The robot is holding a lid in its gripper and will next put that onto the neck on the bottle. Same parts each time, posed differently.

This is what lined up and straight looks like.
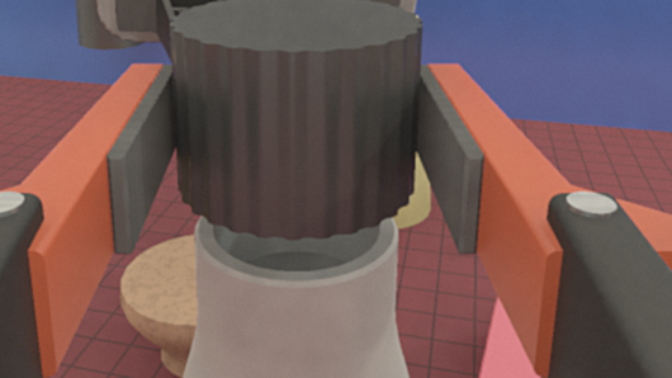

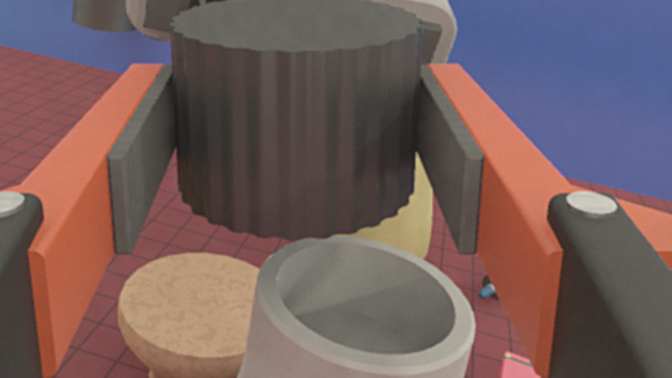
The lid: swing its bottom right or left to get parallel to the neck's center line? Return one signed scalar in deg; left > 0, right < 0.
9
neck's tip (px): (365, 292)
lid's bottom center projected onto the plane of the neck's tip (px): (285, 244)
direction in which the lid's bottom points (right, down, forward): [0.00, 0.96, 0.27]
